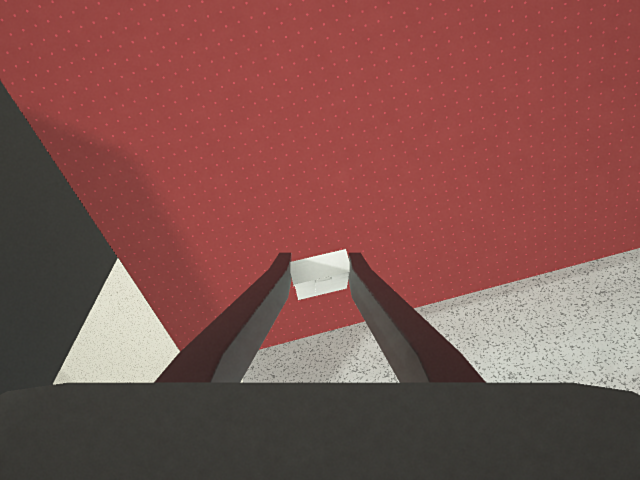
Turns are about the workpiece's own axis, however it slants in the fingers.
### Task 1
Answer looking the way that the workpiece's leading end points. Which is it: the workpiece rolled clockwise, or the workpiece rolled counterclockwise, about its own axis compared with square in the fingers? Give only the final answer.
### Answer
counterclockwise
